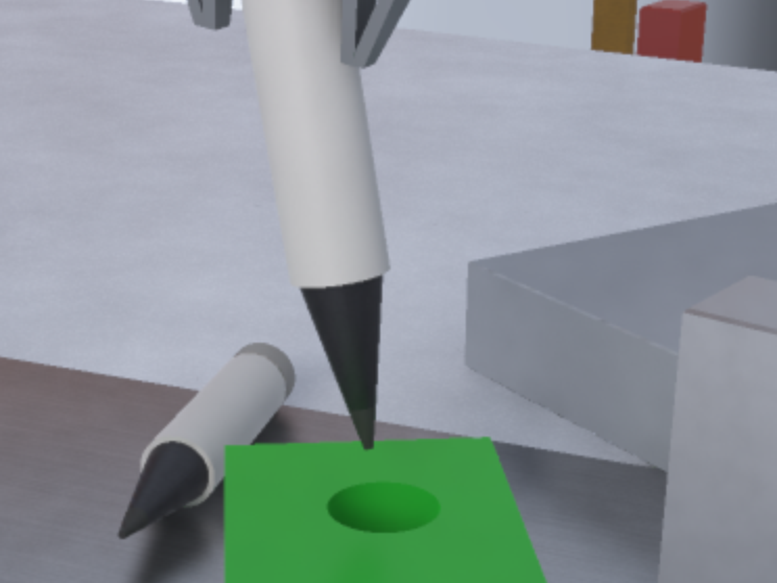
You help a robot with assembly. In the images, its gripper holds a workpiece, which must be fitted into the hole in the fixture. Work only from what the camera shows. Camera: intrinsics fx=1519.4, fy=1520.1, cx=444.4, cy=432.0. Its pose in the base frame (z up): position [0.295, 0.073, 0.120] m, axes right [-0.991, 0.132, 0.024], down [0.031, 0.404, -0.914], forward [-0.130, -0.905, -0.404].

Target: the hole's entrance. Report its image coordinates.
[383, 506]

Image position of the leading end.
[368, 448]

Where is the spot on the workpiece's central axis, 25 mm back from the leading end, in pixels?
[346, 311]

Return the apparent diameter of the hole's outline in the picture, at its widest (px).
114

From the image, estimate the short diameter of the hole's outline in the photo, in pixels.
51

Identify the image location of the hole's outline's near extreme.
[383, 533]

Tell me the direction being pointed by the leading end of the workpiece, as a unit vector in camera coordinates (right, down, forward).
[0.14, 0.95, 0.28]

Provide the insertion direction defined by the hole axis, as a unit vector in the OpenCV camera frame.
[-0.02, 0.91, 0.40]

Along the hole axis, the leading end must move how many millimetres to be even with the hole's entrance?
10.0 mm

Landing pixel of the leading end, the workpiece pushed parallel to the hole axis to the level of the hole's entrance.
[368, 499]

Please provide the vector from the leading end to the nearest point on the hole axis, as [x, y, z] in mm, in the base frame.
[-2.4, 3.3, 0.0]

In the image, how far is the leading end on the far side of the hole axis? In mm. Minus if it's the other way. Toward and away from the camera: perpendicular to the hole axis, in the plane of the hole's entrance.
3.0

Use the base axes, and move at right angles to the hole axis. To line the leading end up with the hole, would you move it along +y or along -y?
+y

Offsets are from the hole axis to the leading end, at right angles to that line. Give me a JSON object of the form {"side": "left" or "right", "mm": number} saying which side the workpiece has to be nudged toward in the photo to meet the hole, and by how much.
{"side": "right", "mm": 2.7}

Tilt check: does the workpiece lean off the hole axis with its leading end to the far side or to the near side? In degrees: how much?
7.6° to the near side

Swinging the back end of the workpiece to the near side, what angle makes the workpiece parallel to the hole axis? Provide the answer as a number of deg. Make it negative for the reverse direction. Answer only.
7.6

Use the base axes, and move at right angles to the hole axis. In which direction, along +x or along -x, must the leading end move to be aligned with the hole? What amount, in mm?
2.4 mm -x

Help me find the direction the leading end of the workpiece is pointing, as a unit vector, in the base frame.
[-0.15, 0.14, -0.98]

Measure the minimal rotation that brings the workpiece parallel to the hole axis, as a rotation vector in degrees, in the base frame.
[-8, -8, 0]

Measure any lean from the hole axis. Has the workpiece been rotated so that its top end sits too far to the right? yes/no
no

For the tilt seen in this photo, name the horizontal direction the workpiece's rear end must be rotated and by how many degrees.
Right, 9.2°
